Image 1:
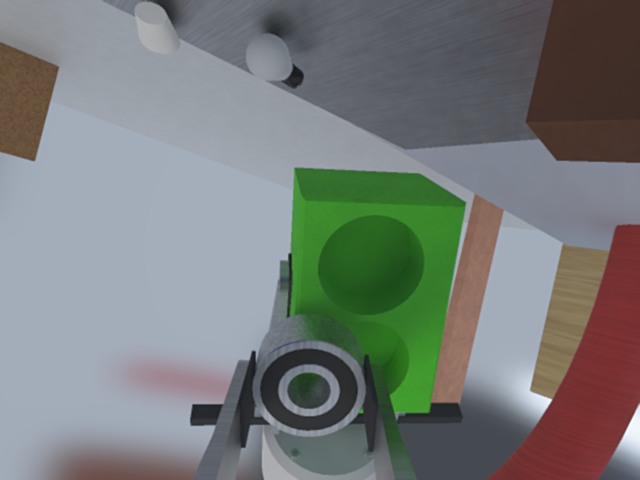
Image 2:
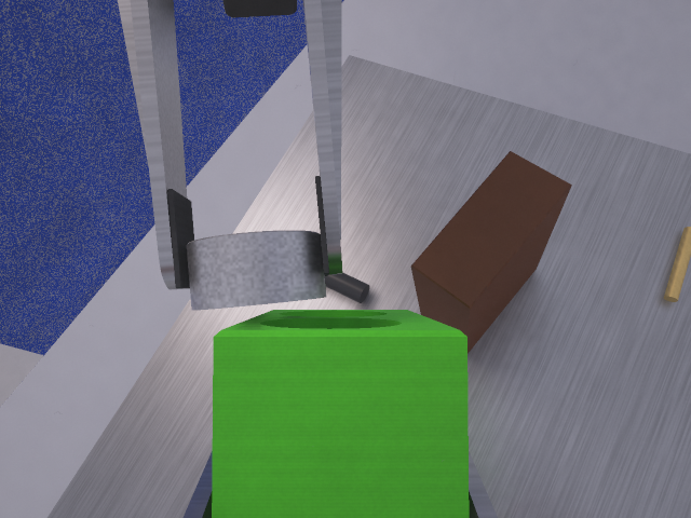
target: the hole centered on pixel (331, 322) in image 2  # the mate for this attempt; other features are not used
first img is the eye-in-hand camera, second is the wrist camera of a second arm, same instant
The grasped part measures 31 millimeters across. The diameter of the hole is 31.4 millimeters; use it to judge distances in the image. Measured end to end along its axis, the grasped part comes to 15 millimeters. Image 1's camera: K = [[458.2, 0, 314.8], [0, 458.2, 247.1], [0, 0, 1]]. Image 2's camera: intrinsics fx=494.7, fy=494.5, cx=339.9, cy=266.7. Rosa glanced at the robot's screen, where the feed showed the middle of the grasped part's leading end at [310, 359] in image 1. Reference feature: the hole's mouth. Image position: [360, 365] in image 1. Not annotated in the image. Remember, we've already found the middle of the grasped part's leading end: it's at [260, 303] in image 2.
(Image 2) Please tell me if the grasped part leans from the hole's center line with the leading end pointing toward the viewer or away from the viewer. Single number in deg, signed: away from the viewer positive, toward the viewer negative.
-1

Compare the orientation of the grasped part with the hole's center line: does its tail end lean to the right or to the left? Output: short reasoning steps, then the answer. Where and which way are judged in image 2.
Leading end at [260, 303]
10 mm back along its center line: [256, 260]
If it were straight, that would be at [260, 260]
The difference has a component of 4.1 px to the left
At about 4.31 px/mm, that's 4.1 / 4.31 = 1.0 mm
Its tail end leans asin(1.0 / 10) = 6° that way, so its leading end points to the right
=> left

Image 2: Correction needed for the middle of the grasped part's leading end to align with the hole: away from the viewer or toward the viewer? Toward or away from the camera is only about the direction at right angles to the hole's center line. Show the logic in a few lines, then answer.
Image 2: leading end at [260, 303], hole at [331, 322]
Image 1: leading end at [310, 359], hole at [360, 365]
Let g be the gap along the axis, d the offset away from image 2's camera, and s the offset to the right in image 2
s ≈ -16.1 mm
In image 2 it looks 4.5 mm out along the axis: 1.0 g + 0.08 d + 0.01 s = 4.5
In image 1 it looks -5.8 mm out along the axis: 0.59 g - 0.78 d + 0.21 s = -5.8
Solving: g = 4.2 mm, d = 6.2 mm
=> toward

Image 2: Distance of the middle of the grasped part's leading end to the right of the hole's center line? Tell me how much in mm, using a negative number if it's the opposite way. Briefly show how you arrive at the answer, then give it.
Leading end at [260, 303], hole at [331, 322]
Gap along the axis ≈ 4.1 mm
Pushed straight in, it lands at [260, 320]
Its miss has a component of 70.8 px to the left
Scale that way ≈ 4.39 px/mm
Offset = 70.8 / 4.39 = 16.1 mm
=> -16.1

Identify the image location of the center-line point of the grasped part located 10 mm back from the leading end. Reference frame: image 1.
[309, 379]

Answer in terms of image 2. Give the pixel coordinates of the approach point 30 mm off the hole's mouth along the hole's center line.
[331, 189]

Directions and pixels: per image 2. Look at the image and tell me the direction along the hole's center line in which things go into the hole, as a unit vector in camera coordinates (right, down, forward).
[0.00, 1.00, -0.03]

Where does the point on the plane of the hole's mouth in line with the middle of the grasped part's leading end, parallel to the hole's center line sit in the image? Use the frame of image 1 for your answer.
[308, 352]
